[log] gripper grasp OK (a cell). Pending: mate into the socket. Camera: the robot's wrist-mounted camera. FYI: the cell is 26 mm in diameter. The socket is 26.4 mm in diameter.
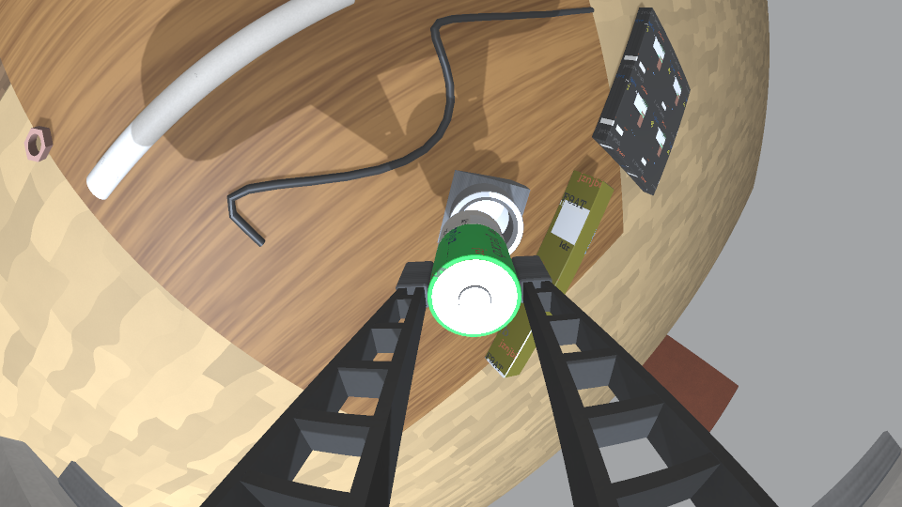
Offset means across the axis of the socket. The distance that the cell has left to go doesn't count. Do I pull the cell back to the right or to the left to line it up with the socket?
right
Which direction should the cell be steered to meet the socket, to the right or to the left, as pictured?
It should be steered to the right.
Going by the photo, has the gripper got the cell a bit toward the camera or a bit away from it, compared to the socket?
A bit toward the camera, 1.6 mm.
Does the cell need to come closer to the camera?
No.
